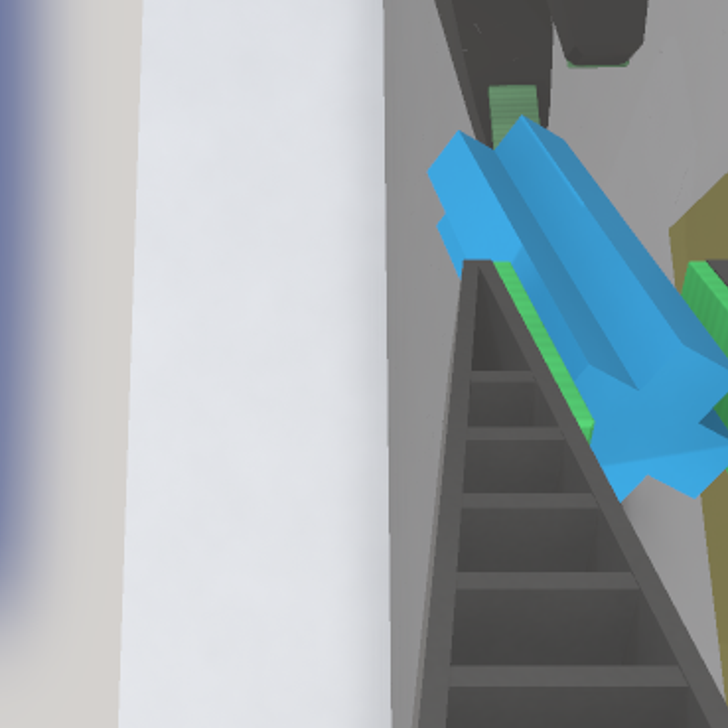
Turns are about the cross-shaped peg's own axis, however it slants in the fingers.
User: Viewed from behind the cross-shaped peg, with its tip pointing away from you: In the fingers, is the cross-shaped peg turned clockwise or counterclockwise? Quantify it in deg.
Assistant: Clockwise, 30°
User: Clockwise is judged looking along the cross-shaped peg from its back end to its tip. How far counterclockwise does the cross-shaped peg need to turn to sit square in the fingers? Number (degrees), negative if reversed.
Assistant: 30
